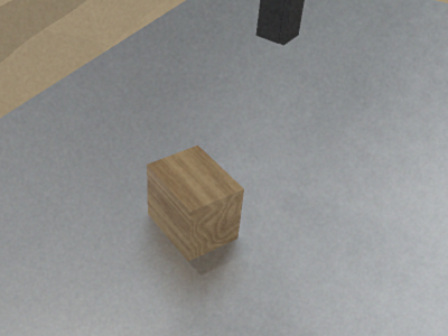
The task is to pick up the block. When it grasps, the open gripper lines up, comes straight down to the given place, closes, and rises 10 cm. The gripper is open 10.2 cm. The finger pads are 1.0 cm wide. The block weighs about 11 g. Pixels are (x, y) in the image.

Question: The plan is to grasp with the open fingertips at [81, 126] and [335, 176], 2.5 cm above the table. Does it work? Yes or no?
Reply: No
